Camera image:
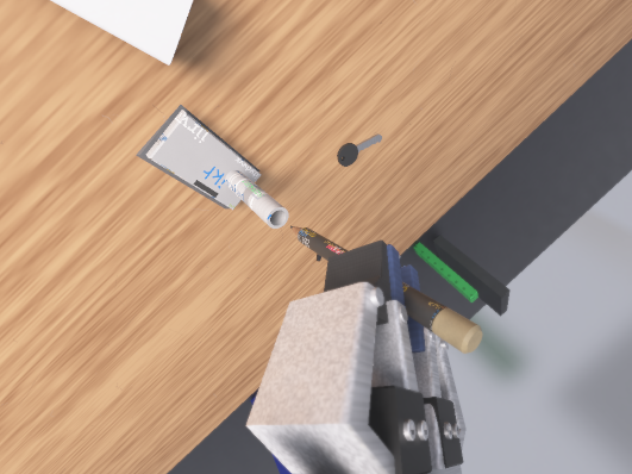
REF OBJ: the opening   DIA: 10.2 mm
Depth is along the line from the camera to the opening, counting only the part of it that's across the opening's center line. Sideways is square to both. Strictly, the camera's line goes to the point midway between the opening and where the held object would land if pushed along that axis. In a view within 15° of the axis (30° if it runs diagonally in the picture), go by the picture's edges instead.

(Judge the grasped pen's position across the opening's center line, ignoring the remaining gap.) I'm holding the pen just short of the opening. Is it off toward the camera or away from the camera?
It's off away from the camera.
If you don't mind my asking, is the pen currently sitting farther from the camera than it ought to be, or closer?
farther
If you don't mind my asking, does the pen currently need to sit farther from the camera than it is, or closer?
closer
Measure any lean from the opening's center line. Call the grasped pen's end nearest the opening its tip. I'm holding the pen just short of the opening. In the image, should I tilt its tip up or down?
Up
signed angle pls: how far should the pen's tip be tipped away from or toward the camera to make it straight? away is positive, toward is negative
-15°
